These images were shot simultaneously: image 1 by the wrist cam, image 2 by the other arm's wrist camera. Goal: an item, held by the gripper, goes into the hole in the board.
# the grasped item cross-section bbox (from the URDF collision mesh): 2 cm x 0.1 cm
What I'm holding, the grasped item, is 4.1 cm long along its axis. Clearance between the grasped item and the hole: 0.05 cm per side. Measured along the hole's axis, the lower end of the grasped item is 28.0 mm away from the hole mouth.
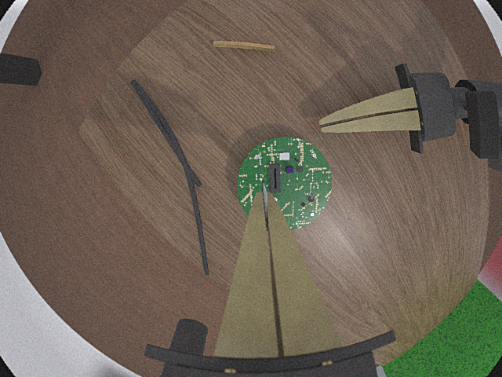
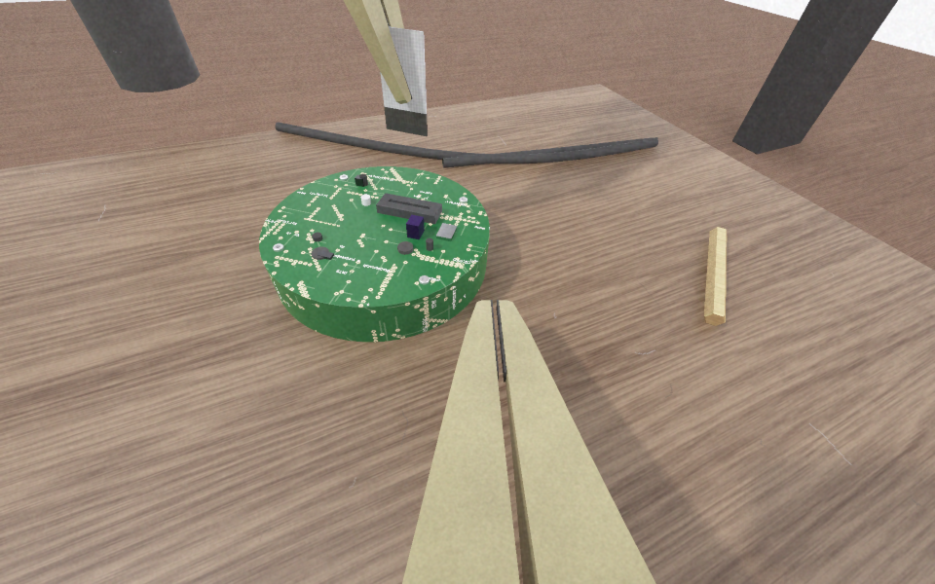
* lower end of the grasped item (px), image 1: (262, 191)
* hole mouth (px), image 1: (275, 178)
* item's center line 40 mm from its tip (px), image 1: (266, 208)
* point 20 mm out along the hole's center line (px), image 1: (278, 183)
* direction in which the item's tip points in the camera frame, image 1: [0.00, -0.26, 0.96]
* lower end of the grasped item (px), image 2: (406, 132)
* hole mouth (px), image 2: (409, 203)
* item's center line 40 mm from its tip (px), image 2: (399, 30)
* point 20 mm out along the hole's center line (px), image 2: (406, 165)
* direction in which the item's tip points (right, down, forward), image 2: [-0.04, 0.68, 0.73]
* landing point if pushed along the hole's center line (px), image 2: (410, 186)
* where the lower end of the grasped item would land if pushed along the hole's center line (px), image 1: (261, 183)

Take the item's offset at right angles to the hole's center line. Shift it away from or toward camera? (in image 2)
Toward

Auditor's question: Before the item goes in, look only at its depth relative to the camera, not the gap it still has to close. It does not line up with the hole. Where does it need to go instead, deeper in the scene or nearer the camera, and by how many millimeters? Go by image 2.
Nearer the camera, 15 mm

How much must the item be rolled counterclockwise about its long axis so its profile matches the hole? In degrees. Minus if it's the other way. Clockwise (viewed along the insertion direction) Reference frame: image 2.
3

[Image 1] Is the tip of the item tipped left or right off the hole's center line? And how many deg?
0°
